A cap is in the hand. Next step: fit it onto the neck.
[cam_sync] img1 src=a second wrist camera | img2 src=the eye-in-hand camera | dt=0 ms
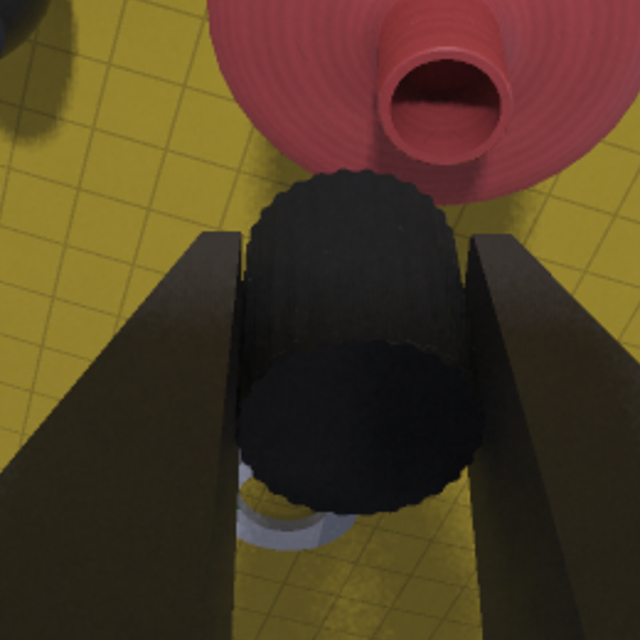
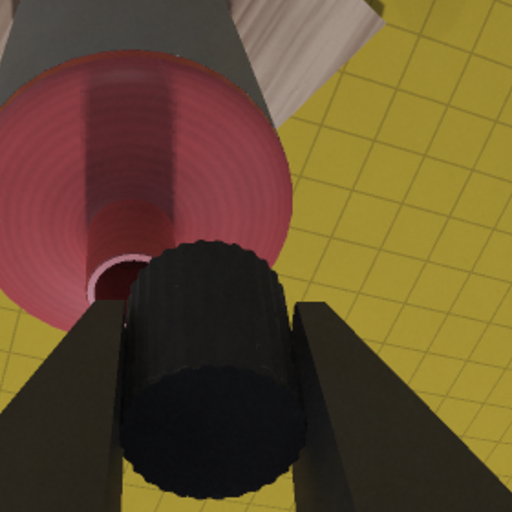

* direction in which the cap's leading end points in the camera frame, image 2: [0.01, -0.54, 0.84]
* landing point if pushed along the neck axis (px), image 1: (355, 173)
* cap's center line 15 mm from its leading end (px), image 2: (210, 384)
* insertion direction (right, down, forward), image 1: [0.07, -0.53, 0.84]
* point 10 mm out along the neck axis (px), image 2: (135, 335)
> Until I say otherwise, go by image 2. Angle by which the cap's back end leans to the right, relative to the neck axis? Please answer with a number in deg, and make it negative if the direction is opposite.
-3.4
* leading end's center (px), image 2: (206, 307)
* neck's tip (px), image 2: (133, 292)
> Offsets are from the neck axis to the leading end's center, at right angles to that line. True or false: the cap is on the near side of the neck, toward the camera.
True
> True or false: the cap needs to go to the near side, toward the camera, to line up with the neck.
False
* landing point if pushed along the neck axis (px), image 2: (196, 243)
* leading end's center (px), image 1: (351, 257)
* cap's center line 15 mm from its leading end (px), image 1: (356, 362)
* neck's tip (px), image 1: (445, 108)
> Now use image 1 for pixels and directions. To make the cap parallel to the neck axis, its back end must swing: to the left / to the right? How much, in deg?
left, 3.4°
